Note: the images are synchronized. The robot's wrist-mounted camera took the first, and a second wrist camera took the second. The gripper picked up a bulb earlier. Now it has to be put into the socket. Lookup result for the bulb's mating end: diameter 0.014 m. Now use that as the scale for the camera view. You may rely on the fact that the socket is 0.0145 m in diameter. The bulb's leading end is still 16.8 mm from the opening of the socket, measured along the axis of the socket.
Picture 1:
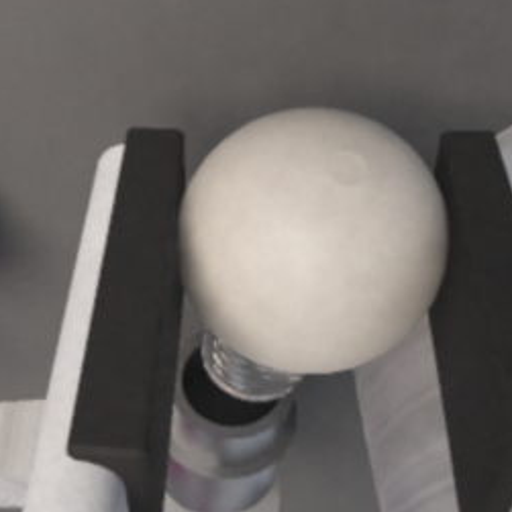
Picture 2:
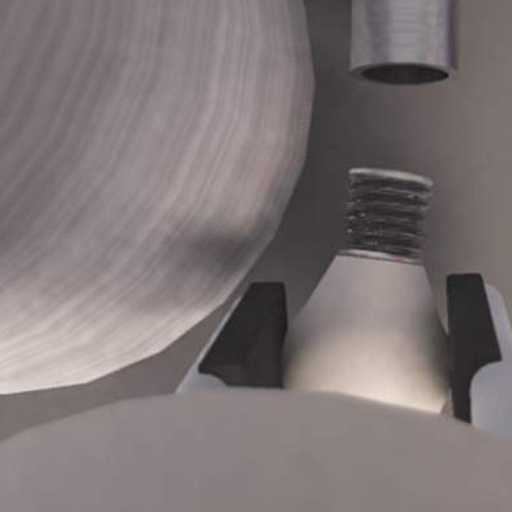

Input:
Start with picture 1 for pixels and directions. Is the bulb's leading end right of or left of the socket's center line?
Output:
right

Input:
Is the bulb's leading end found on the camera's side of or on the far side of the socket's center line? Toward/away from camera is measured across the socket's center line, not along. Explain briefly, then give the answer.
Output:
Picture 1: leading end at x=254, y=353, socket at x=232, y=380
Picture 2: leading end at x=391, y=174, socket at x=405, y=74
Let g be the gap along the axis, d the offset away from picture 1's camera, and s the offset to the right in picture 1
s ≈ 2.2 mm
In picture 1 it looks 4.0 mm out along the axis: 0.37 g + 0.93 d - 0.02 s = 4.0
In picture 2 it looks 15.9 mm out along the axis: 0.98 g + 0.21 d - 0.03 s = 15.9
Solving: g = 16.8 mm, d = -2.3 mm
Answer: camera's side

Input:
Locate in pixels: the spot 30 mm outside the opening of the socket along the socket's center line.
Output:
x=249, y=289

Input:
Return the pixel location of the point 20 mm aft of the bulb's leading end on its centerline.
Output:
x=289, y=286

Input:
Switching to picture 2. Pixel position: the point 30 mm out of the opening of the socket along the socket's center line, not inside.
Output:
x=400, y=257

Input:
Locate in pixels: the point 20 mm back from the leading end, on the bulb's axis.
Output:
x=375, y=298

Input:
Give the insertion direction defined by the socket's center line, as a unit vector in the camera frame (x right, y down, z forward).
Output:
[0.02, -1.00, 0.07]

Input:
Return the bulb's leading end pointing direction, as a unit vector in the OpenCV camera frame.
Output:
[0.13, -0.99, 0.07]

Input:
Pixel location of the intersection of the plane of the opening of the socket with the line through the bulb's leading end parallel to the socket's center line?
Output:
x=393, y=71

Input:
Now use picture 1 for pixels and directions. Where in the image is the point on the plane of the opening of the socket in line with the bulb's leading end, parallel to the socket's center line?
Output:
x=244, y=397
